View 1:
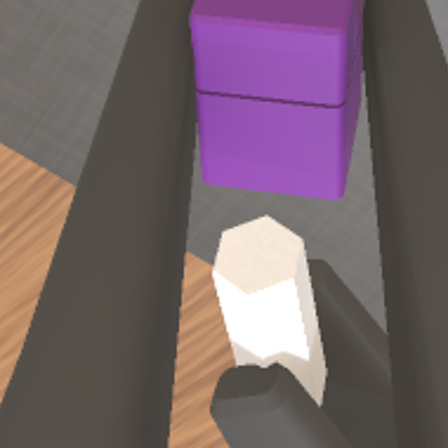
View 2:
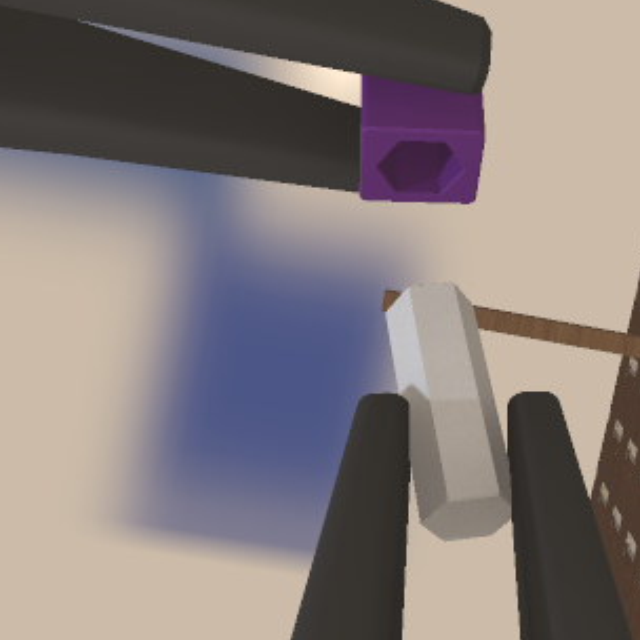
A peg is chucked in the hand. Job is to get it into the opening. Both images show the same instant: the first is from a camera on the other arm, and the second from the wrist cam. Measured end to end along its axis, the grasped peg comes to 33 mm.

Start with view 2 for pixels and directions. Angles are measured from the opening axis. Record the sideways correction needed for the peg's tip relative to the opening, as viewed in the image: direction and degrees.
Right, 8°

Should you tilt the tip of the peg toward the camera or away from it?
toward

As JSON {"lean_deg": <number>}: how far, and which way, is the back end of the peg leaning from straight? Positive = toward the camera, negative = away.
{"lean_deg": 4}

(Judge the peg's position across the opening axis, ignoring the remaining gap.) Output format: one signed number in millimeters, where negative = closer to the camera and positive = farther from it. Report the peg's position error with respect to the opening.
4.2

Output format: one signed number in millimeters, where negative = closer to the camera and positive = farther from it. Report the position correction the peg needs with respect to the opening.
-4.2

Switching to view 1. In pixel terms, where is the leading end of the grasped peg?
(257, 254)

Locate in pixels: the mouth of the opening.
(285, 137)

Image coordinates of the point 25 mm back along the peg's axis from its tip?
(280, 358)

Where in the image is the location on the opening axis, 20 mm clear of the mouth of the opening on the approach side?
(287, 254)

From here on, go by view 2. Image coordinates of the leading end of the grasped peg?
(429, 307)

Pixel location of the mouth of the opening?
(420, 168)

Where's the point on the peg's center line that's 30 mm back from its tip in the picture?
(466, 495)

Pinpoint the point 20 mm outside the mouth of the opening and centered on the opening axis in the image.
(423, 277)

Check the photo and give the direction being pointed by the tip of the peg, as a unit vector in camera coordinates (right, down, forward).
[-0.18, -0.78, 0.60]

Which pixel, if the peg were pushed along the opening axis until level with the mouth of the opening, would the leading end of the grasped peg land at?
(426, 187)

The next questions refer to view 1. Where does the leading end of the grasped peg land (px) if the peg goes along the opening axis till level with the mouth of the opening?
(252, 127)

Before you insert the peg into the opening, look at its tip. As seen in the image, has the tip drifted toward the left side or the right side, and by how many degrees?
The left side, 6 degrees

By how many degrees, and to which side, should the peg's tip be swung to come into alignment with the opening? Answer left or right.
6 degrees, right

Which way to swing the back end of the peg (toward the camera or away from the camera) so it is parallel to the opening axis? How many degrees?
toward, 6 degrees

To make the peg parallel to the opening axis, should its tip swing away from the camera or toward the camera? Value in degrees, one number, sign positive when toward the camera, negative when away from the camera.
-6
